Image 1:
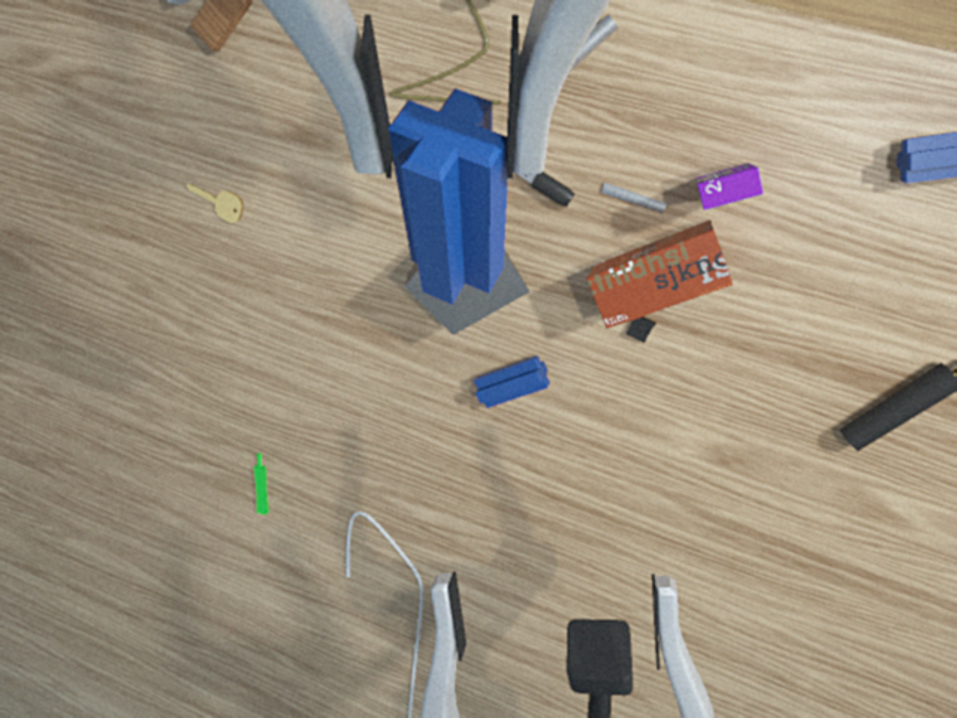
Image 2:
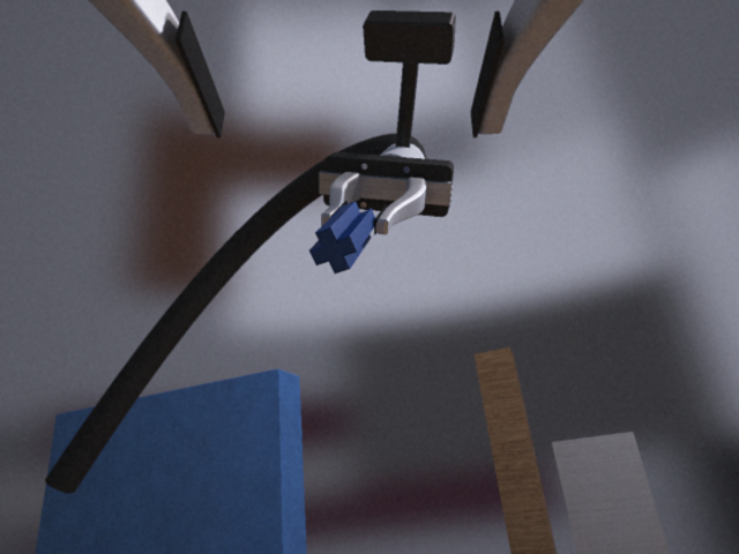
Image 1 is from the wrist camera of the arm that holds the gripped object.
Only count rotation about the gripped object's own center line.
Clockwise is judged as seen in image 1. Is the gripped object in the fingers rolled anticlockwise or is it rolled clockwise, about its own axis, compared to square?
Clockwise

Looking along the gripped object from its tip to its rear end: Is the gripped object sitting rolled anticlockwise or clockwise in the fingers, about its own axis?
Anticlockwise

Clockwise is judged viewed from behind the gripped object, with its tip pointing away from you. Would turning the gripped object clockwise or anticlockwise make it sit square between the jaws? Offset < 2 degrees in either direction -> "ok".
Anticlockwise
